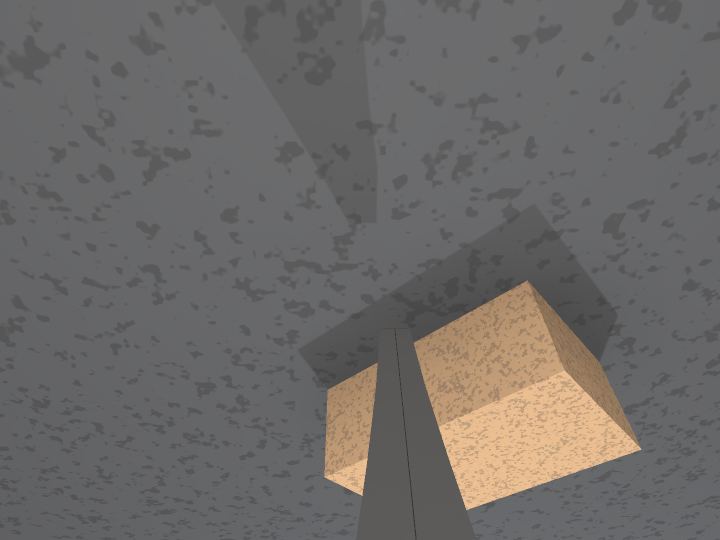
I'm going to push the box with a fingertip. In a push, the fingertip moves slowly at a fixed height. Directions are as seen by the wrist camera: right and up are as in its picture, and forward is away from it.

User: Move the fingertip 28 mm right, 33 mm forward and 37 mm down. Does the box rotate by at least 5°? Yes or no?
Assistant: No
